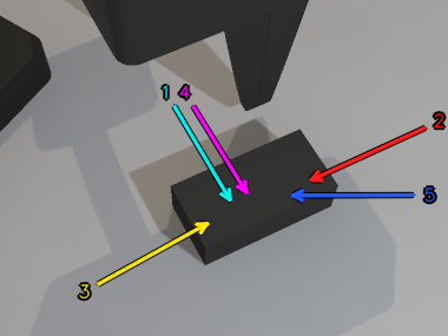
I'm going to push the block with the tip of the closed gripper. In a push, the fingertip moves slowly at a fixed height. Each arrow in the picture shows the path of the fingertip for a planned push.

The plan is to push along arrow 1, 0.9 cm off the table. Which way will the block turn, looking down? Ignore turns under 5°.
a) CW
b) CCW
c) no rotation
b
